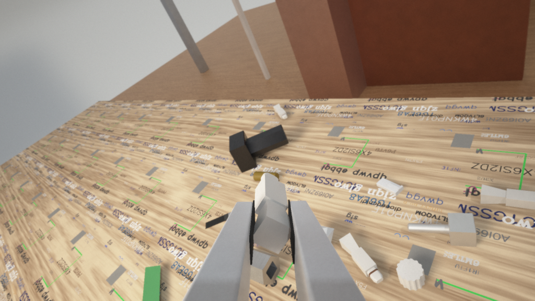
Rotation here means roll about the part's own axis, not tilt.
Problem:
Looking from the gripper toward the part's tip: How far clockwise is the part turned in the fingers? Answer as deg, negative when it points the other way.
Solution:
31

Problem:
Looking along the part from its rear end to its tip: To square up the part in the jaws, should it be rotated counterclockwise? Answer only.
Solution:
Yes
